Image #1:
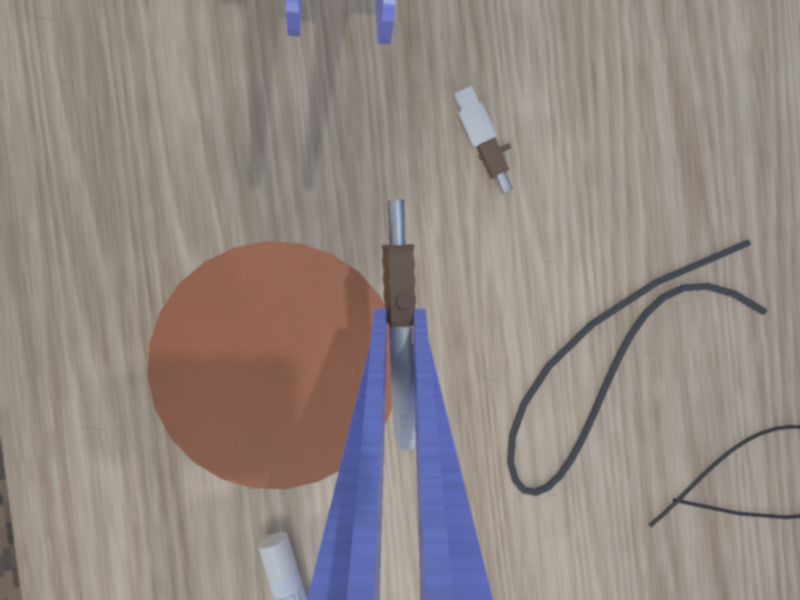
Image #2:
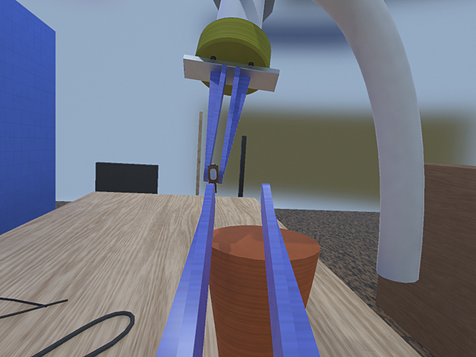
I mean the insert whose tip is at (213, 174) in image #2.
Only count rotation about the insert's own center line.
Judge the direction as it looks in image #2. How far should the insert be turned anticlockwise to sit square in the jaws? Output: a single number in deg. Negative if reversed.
-11
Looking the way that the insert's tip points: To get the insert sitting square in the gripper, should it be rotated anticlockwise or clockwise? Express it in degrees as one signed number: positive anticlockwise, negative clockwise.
11
